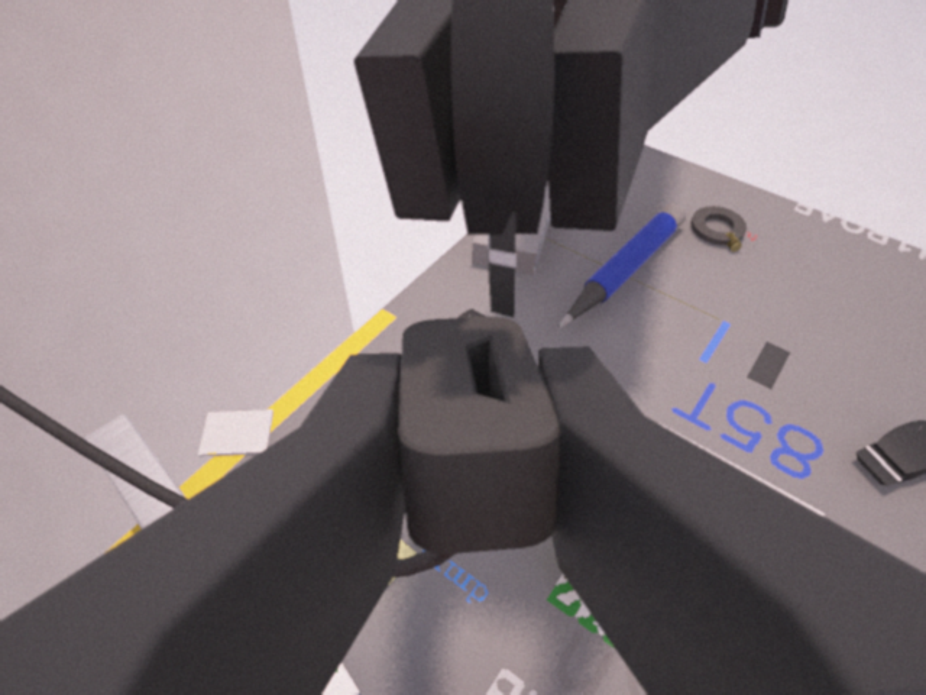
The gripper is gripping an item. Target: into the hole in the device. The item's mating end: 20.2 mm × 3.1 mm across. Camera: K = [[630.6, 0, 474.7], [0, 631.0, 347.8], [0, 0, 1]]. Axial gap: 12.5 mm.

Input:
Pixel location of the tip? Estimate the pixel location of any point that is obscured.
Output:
[499, 292]

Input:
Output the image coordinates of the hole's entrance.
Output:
[484, 366]

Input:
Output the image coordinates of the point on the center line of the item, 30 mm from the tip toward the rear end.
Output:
[499, 59]

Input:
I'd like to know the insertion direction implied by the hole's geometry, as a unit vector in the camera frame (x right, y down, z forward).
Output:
[0.02, 0.91, 0.42]

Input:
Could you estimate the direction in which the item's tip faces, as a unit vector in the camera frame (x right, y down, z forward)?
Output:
[0.02, 0.91, 0.42]

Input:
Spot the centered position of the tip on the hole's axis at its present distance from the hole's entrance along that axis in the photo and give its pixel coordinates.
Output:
[483, 288]

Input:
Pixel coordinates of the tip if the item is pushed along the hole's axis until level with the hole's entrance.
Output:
[500, 372]

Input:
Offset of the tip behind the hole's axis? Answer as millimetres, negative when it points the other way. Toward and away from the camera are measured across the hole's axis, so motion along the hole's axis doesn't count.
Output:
-1.9

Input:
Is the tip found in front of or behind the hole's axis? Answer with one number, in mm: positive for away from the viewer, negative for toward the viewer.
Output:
-1.9

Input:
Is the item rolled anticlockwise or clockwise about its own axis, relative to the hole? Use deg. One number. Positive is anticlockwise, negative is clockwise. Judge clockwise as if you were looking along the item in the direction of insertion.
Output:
-5

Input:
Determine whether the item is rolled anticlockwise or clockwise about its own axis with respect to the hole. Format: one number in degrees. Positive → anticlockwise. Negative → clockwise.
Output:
-5

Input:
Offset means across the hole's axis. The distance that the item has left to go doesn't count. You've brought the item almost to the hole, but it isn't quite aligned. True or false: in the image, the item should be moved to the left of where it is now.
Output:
True

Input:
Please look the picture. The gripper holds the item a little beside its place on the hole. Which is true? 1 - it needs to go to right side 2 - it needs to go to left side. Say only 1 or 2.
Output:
2

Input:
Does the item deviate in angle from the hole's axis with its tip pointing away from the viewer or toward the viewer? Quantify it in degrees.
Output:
0°

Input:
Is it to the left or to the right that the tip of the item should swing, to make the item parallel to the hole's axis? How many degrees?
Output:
0°

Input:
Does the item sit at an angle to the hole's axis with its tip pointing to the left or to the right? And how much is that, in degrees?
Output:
0°
